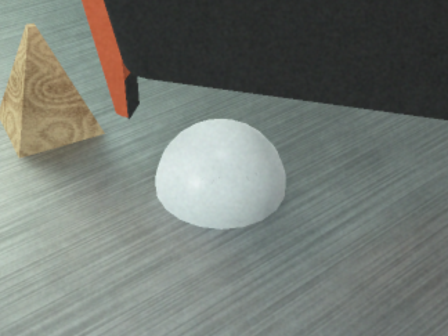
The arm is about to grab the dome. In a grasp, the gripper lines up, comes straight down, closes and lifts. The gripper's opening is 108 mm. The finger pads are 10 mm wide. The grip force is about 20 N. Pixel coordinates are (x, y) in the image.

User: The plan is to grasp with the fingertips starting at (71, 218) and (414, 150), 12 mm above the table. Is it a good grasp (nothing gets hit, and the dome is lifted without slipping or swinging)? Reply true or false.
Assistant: false
